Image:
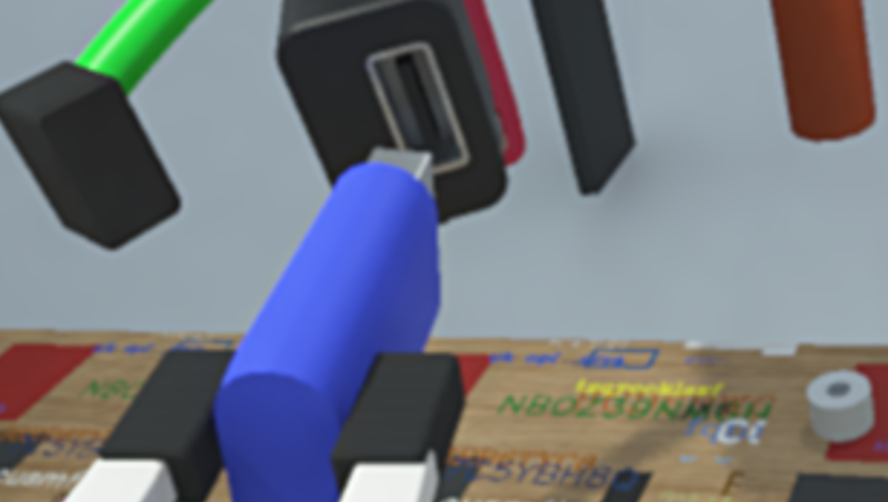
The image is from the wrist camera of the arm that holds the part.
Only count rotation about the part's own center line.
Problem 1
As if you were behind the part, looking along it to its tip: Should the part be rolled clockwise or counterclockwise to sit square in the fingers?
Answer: counterclockwise
